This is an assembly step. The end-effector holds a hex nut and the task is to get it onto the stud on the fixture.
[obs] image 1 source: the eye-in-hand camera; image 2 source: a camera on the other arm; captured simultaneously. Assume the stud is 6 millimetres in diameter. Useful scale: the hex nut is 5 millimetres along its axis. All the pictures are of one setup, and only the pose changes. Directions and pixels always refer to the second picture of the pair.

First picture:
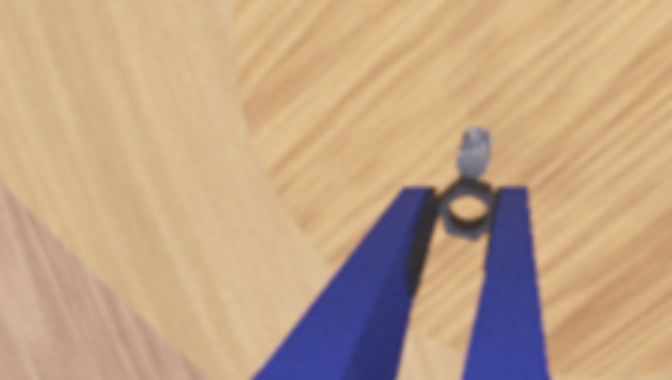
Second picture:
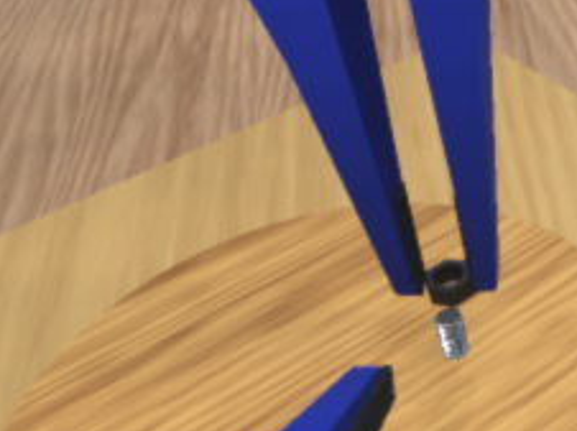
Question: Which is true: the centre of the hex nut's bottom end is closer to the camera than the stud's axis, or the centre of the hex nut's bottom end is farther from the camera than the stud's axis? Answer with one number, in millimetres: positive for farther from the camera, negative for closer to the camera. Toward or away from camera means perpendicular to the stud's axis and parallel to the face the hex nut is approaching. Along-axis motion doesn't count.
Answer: 6.3

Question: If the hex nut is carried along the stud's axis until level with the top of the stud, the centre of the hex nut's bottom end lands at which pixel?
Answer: (454, 294)

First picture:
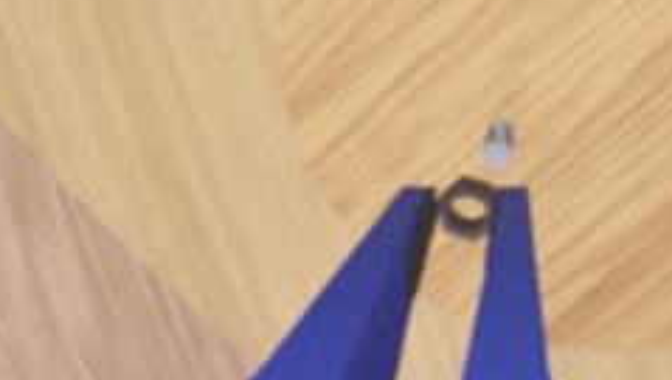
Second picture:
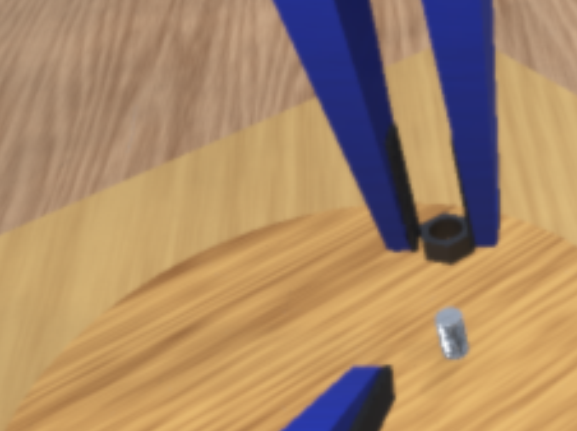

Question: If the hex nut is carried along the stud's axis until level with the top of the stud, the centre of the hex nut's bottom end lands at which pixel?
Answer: (463, 314)
